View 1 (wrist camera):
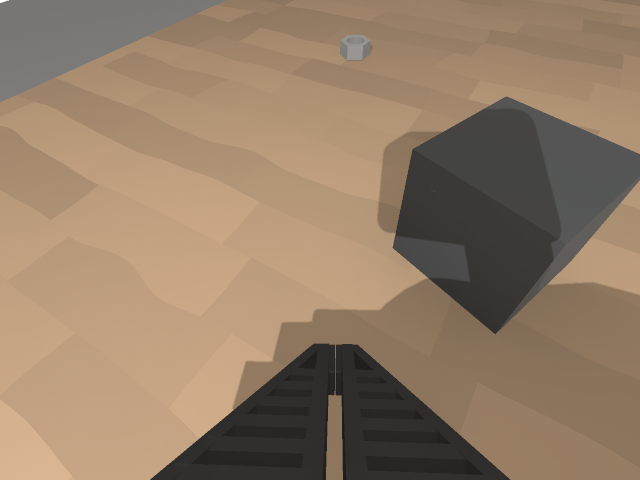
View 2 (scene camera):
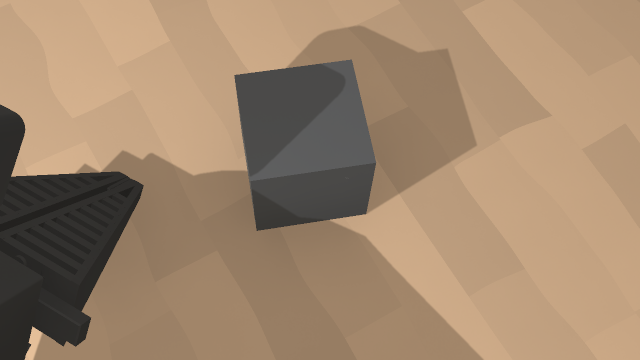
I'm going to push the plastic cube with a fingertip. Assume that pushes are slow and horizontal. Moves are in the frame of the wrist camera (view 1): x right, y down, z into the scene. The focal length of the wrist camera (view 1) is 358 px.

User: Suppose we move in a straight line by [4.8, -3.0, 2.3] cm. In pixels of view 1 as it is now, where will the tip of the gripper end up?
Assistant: [463, 251]

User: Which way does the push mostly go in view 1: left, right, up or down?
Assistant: right

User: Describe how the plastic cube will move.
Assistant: It slides along with almost no turn.
